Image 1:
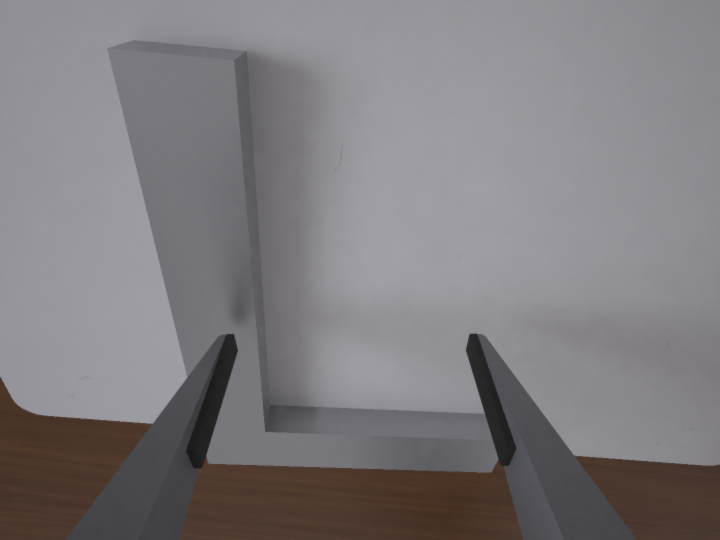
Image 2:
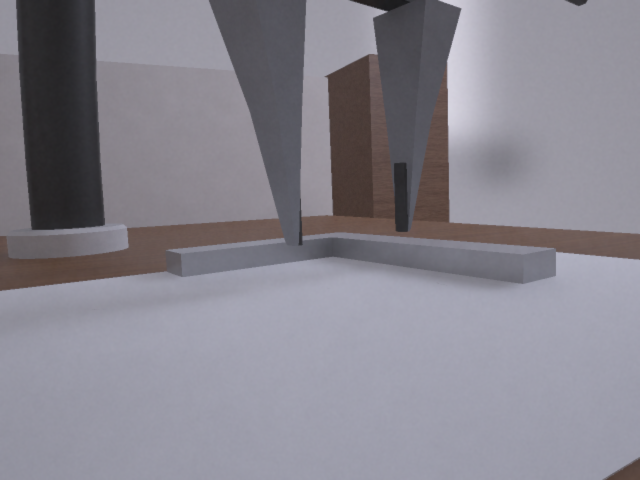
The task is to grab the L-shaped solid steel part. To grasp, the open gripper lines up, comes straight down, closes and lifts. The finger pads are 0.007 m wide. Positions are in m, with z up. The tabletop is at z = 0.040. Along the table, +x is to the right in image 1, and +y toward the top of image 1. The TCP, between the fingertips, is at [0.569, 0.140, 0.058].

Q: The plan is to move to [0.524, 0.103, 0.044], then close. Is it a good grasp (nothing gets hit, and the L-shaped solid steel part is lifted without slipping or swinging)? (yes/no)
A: yes

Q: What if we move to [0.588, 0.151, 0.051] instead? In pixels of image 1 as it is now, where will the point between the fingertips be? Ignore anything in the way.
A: [416, 296]
